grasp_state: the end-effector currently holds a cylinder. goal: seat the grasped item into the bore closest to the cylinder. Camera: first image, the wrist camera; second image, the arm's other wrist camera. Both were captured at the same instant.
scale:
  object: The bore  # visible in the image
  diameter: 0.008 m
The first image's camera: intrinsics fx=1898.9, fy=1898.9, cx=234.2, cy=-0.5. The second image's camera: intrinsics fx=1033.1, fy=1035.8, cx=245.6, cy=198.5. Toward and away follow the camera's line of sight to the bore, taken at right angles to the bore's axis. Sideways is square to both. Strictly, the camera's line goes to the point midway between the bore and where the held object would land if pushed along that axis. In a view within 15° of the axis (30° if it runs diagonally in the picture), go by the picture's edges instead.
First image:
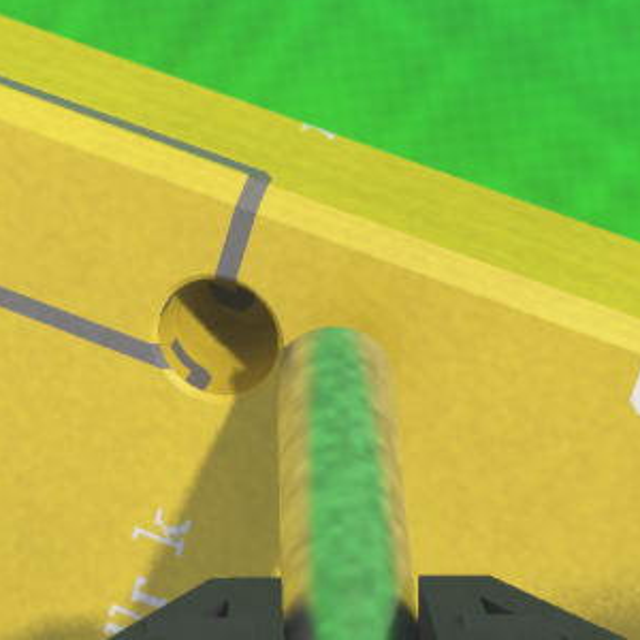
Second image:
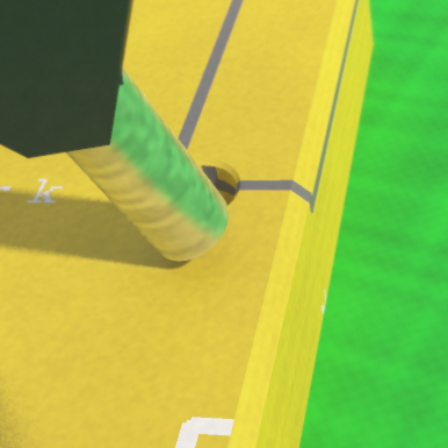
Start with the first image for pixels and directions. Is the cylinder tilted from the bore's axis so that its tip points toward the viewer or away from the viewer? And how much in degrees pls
7° toward
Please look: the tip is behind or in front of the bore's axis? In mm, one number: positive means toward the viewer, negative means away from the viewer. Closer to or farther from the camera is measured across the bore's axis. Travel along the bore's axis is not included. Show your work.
The first image: tip at (332, 364), bore at (216, 339)
The second image: tip at (193, 228), bore at (192, 189)
Let g be the gap along the axis, d the offset away from the first image's camera, and s the offset to the right in the first image
s ≈ 7.0 mm
In the first image it looks -2.8 mm out along the axis: 0.47 g + 0.88 d - 0.05 s = -2.8
In the second image it looks -3.1 mm out along the axis: 0.79 g + 0.34 d - 0.51 s = -3.1
Solving: g = 2.3 mm, d = -4.0 mm
Answer: 4.0
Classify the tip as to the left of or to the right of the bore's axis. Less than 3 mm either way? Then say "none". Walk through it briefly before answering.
Tip at (332, 364), bore at (216, 339)
Gap along the axis ≈ 2.2 mm
Pushed straight in, it lands at (340, 349)
Its miss has a component of 112.2 px to the right
Scale that way ≈ 16.05 px/mm
Offset = 112.2 / 16.05 = 7.0 mm
Answer: right
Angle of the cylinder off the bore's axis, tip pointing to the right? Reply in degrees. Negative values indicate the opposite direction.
-19
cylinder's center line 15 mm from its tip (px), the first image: (344, 541)
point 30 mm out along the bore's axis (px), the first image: (52, 583)
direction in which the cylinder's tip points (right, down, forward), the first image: [0.00, -0.47, 0.88]
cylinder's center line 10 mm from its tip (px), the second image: (138, 162)
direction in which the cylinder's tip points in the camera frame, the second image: [0.38, 0.52, 0.77]
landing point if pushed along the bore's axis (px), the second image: (198, 247)
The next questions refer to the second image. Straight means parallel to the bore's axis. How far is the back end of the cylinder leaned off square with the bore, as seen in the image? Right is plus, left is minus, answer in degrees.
-16°
